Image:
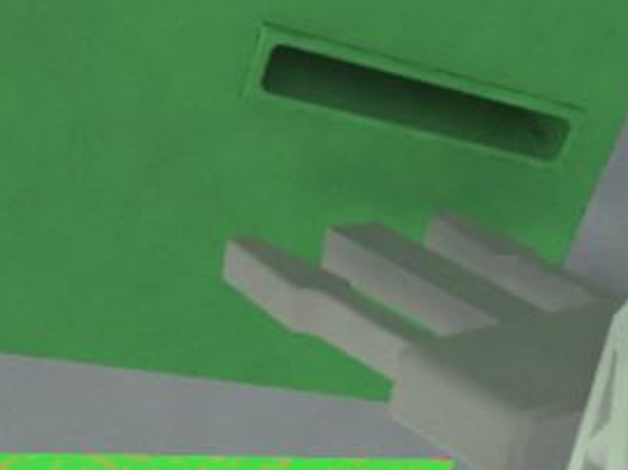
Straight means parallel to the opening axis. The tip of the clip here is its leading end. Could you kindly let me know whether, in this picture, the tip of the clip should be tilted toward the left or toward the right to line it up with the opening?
The tip should be tilted toward the right.
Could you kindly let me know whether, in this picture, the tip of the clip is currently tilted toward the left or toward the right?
The tip is tilted toward the left.
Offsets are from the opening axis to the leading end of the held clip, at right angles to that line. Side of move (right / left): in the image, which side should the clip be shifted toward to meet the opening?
Right
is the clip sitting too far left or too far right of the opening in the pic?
too far left
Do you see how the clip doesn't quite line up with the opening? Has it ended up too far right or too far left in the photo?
It's ended up too far left.
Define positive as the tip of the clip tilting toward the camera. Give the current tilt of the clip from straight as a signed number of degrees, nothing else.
10
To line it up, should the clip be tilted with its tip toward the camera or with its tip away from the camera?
Tilt it 10° with its tip away from the camera.
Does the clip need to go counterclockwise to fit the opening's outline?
No
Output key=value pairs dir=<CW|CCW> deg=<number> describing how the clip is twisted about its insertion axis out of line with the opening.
dir=CCW deg=5
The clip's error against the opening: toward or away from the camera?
Away
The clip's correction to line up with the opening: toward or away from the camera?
Toward
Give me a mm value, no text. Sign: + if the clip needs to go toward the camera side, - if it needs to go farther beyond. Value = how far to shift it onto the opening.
6.8
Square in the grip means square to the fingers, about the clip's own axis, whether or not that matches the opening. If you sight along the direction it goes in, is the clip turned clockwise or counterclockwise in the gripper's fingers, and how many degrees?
Counterclockwise, 8 degrees
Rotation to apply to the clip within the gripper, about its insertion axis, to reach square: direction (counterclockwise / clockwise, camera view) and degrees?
clockwise, 8°
